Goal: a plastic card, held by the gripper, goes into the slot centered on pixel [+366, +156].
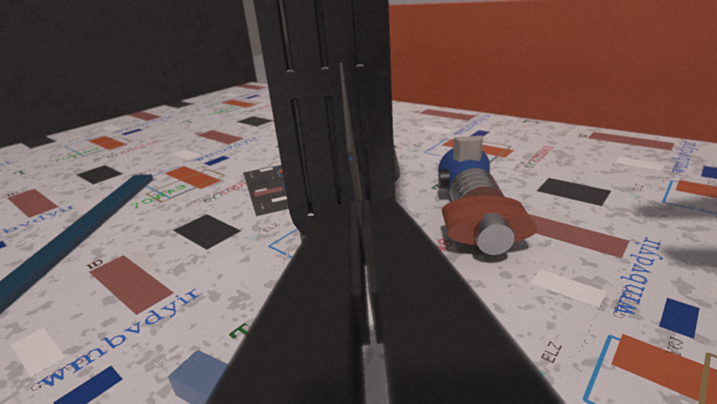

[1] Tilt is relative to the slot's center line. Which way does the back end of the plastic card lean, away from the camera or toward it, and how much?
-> Away from the camera, 2 degrees.
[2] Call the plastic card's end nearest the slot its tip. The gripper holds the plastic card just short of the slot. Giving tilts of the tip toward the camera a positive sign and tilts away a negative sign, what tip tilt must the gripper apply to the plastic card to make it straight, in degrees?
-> -2°
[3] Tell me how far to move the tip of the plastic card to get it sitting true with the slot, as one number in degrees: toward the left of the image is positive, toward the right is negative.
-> -2°
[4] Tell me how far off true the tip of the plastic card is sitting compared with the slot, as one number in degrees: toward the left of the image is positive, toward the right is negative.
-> 2°
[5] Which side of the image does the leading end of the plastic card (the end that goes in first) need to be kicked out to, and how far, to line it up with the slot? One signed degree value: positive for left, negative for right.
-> -2°
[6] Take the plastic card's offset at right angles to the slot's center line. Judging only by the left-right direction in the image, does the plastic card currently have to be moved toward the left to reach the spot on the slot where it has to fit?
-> No
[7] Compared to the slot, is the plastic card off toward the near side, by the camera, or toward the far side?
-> Toward the near side, 15.9 mm.
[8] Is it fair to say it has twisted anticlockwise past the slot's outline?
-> Yes
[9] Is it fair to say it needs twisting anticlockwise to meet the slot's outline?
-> No
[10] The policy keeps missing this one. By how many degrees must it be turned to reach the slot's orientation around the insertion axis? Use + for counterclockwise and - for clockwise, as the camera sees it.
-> -4°
